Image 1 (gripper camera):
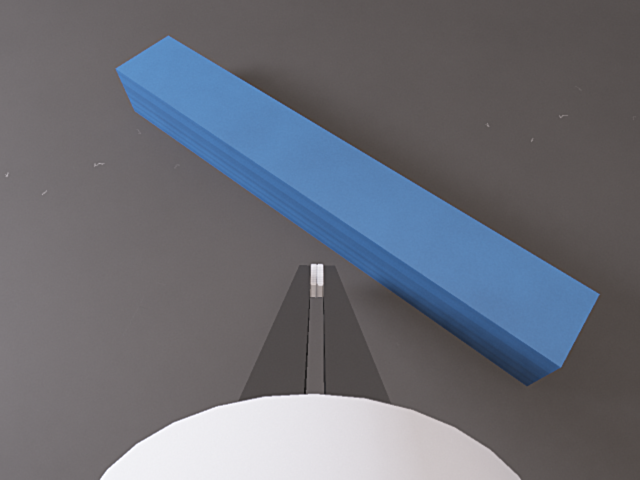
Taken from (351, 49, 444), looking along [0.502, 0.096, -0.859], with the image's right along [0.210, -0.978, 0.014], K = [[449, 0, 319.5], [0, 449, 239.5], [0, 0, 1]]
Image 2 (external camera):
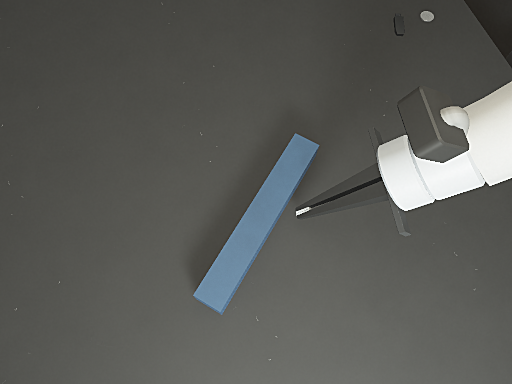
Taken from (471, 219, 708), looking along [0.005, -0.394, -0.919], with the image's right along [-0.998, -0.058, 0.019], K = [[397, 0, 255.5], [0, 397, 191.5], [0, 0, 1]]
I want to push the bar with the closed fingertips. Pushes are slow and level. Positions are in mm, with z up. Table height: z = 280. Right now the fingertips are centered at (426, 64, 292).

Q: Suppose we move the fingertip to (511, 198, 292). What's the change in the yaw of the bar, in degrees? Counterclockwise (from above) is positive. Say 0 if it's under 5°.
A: 0
